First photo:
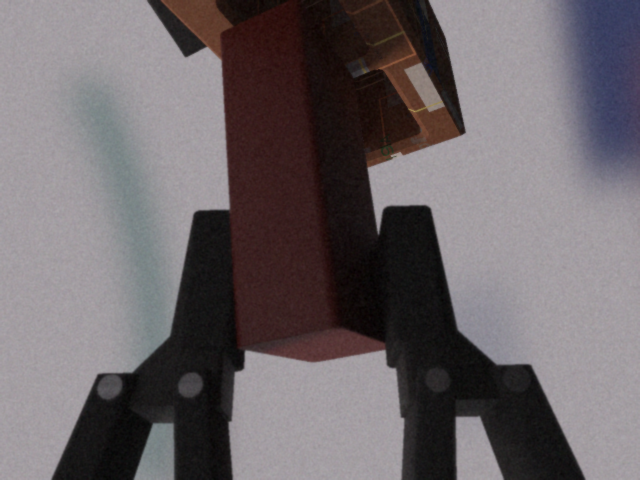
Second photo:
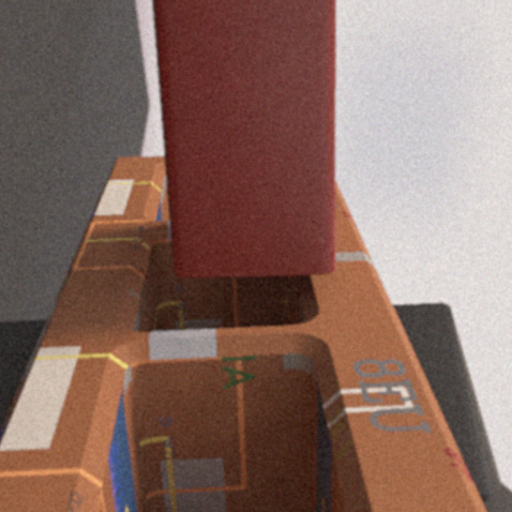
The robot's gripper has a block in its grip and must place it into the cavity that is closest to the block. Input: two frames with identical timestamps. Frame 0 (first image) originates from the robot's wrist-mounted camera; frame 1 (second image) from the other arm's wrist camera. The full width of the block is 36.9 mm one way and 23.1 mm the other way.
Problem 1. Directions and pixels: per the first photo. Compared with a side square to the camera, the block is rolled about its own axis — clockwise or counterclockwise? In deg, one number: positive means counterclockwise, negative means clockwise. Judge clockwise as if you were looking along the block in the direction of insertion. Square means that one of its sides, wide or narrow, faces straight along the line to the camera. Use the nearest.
24

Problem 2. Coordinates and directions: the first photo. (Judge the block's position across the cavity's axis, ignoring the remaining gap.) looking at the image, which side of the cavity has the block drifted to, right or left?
left

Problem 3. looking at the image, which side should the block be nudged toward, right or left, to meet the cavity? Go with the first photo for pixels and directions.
right

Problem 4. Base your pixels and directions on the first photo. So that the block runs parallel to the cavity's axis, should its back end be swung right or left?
left

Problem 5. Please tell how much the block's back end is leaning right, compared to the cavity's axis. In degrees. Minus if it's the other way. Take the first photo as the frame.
3

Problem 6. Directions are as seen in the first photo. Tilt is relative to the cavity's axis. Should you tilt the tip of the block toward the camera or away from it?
away

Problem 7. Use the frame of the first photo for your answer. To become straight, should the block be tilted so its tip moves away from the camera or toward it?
It should be tilted so its tip moves away from the camera.

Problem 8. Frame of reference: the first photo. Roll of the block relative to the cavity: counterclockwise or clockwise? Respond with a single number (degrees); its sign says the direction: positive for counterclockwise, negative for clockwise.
-4

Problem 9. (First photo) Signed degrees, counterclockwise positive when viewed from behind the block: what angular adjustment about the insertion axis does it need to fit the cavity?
+4

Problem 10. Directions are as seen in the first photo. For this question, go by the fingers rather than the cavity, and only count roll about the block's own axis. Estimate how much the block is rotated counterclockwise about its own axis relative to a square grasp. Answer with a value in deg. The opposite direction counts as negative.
25

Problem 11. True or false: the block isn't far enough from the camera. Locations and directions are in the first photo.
False

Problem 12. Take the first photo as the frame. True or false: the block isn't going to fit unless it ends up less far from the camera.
True

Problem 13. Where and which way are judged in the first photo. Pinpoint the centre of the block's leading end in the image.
[291, 58]

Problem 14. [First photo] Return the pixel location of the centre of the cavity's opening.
[301, 31]

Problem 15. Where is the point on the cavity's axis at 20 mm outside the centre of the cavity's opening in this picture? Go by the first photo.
[305, 90]

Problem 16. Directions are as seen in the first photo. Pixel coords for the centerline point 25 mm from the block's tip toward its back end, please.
[300, 137]

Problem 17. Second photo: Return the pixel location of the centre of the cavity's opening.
[218, 268]

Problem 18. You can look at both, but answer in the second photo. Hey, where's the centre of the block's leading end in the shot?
[256, 242]

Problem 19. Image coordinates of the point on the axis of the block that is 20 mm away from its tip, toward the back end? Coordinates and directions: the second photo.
[251, 113]

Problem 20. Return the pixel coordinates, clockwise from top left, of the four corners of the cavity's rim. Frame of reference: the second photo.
[150, 229], [285, 224], [307, 318], [130, 325]

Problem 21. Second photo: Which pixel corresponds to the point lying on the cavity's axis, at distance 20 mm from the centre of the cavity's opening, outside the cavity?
[211, 140]

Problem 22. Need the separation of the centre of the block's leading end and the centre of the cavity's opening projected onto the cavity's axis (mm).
2.2 mm

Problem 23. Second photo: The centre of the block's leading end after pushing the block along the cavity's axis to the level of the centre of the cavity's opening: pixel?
[257, 254]

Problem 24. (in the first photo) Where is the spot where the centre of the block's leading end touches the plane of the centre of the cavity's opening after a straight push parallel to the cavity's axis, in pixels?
[291, 52]

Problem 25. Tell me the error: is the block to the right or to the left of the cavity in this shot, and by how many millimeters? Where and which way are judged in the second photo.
To the right, 6.2 millimeters

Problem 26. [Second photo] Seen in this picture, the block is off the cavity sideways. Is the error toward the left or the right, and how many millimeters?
Toward the right, 6.2 mm
